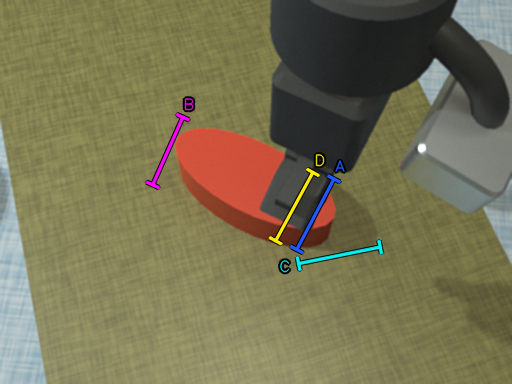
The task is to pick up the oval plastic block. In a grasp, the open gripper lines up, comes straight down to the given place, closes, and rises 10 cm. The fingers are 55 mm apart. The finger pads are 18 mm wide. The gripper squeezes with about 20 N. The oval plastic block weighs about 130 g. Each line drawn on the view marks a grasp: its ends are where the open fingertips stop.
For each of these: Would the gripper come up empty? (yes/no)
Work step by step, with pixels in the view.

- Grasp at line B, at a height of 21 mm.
Open fingertips: (152, 184) and (182, 117)
Way in: clear.
The fingers overlap it by 12 mm from their tips.
They only catch its edge, so the first finger pushes it aside.
Answer: yes
